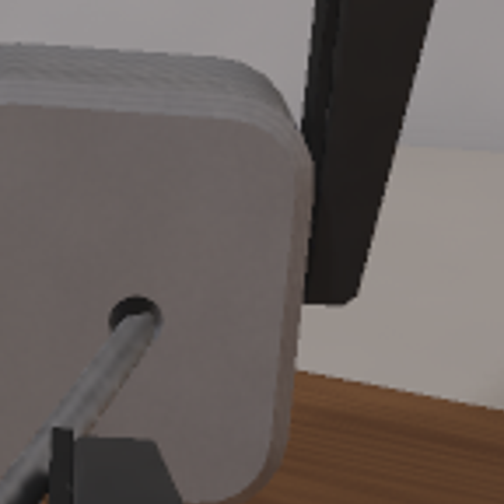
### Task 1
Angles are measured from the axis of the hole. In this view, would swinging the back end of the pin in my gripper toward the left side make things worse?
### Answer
Yes
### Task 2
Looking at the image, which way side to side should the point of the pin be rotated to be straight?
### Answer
Left
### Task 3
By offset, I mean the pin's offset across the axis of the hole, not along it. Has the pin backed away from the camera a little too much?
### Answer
No
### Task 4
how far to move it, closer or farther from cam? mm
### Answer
farther, 10.4 mm
